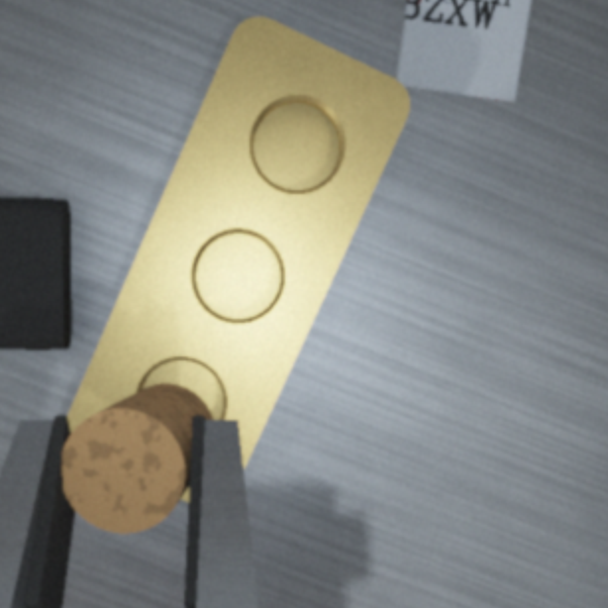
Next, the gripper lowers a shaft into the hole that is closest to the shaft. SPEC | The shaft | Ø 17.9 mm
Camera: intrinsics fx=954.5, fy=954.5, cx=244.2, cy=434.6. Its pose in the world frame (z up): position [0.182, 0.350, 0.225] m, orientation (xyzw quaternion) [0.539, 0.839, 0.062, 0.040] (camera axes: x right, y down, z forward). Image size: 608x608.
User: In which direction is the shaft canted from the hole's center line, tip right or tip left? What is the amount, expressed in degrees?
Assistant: 4° right
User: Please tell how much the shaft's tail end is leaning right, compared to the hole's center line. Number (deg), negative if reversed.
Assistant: -4
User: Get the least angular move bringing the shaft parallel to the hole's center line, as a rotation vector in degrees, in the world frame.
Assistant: [-4, -1, 0]
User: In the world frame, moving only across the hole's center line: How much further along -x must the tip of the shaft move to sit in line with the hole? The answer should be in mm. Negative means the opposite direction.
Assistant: 1
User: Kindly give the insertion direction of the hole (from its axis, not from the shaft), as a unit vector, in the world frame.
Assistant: [0.00, 0.00, -1.00]
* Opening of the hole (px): [181, 402]
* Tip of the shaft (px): [166, 432]
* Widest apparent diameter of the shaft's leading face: 98 px
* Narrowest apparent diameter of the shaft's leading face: 95 px
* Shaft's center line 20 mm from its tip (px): [147, 449]
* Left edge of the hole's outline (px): [139, 402]
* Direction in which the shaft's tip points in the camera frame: [0.08, -0.14, 0.99]
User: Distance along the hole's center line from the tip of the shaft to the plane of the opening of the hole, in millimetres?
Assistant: Hard to tell from nearly end-on: about 31 to 53 mm. A look from the side would help.
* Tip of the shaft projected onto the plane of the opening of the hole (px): [180, 407]
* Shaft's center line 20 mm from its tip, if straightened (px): [156, 450]
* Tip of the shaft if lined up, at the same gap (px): [167, 426]
